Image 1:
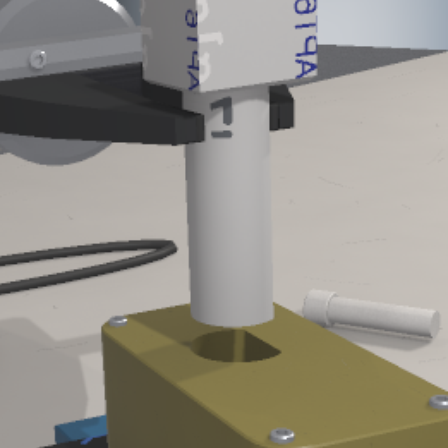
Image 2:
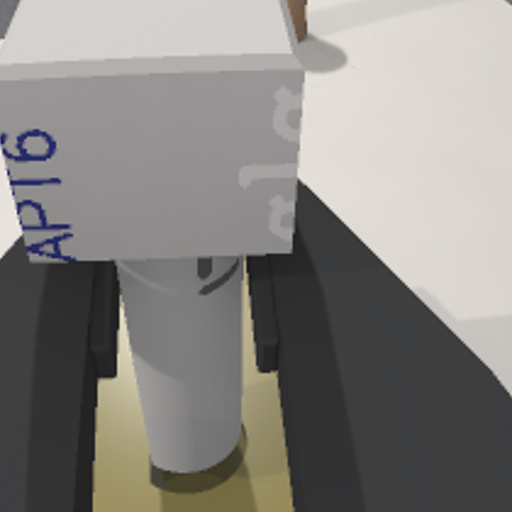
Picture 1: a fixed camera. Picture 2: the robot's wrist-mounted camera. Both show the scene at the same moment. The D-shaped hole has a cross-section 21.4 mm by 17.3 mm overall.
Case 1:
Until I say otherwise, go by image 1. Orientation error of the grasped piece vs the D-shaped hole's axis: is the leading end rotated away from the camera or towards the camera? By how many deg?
0 degrees

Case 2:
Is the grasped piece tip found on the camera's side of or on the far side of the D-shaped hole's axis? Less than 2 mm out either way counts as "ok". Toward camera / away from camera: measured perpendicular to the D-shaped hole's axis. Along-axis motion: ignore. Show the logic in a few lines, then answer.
Image 1: leading end at [233, 312], D-shaped hole at [237, 345]
Image 2: leading end at [184, 422], D-shaped hole at [186, 440]
Let g be the gap along the axis, d the offset away from image 1's camera, and s the offset to the right in image 1
s ≈ -0.5 mm
In image 1 it looks 7.5 mm out along the axis: 0.94 g + 0.35 d = 7.5
In image 2 it looks 3.1 mm out along the axis: 0.5 g - 0.73 d + 0.46 s = 3.1
Solving: g = 7.7 mm, d = 0.7 mm
Answer: ok

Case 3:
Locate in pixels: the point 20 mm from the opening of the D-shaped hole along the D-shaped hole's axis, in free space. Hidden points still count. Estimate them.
[234, 262]

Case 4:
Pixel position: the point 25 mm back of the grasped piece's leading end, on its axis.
[230, 206]

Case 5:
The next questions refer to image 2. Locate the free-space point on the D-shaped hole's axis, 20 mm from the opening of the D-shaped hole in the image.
[180, 377]

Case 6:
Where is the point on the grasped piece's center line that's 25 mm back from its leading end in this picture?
[175, 332]

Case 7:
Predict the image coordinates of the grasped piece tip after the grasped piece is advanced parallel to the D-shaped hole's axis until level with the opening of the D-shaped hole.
[187, 445]

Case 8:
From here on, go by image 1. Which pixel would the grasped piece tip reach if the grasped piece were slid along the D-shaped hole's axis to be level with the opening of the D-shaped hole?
[234, 344]
